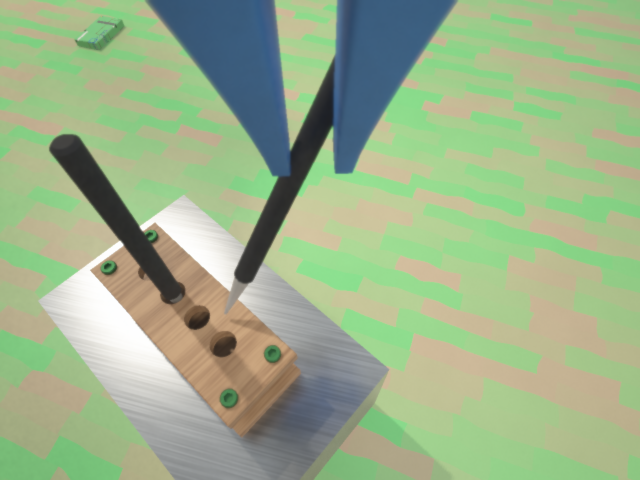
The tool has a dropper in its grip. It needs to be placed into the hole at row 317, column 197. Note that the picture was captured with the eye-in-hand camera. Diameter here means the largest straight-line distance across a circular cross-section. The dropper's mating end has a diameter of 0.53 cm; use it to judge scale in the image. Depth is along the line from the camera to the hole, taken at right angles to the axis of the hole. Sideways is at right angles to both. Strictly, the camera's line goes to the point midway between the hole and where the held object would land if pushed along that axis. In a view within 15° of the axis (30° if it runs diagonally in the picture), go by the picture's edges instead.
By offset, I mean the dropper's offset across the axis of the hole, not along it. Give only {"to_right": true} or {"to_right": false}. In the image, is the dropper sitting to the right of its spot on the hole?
{"to_right": true}

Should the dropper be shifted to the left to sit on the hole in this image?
Yes

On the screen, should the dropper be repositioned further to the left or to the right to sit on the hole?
It should be repositioned further to the left.

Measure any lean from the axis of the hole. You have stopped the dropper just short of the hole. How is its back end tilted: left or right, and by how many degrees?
Right, 31°
